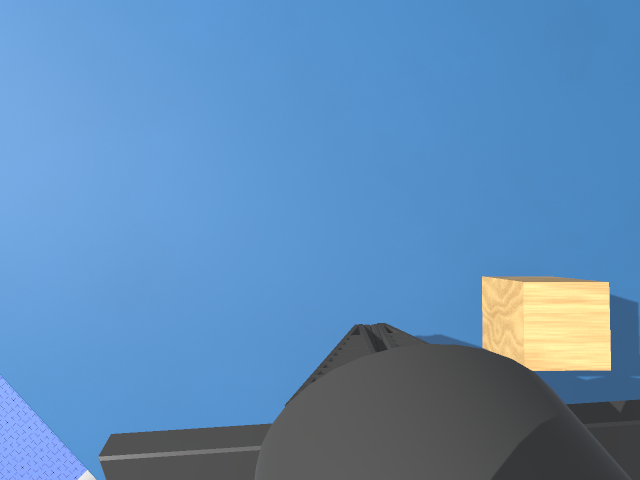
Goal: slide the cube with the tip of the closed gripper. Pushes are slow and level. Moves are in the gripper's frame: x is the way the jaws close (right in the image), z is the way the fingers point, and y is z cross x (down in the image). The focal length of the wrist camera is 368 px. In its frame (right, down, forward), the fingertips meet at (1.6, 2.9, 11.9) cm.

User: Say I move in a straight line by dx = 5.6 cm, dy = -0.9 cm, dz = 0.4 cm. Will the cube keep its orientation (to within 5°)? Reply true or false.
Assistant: false
